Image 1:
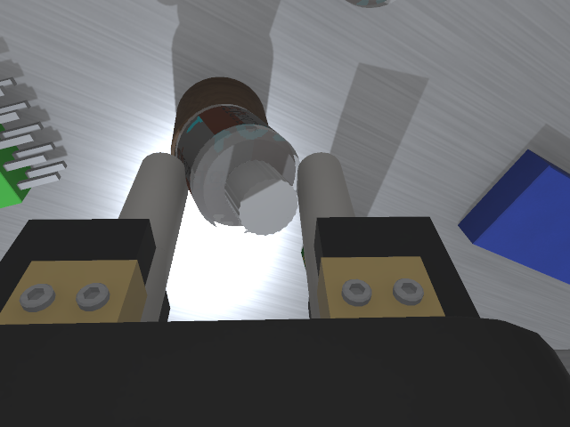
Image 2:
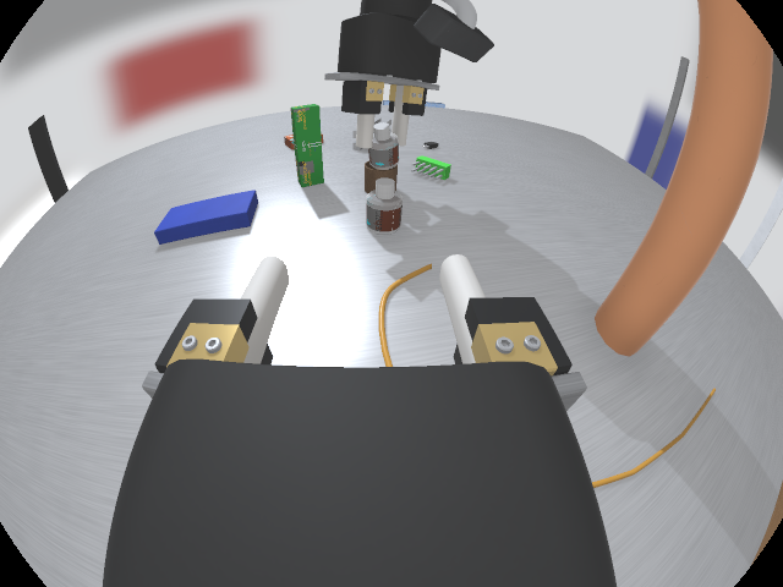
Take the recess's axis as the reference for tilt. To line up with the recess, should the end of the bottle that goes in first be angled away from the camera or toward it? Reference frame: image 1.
toward
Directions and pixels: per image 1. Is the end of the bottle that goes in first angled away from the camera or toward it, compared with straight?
away
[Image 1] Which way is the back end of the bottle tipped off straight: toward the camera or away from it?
The back end is tipped toward the camera.
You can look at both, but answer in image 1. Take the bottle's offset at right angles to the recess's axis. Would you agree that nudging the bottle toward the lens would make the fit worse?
Yes
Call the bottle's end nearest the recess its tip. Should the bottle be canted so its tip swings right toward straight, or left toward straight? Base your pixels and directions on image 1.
Right
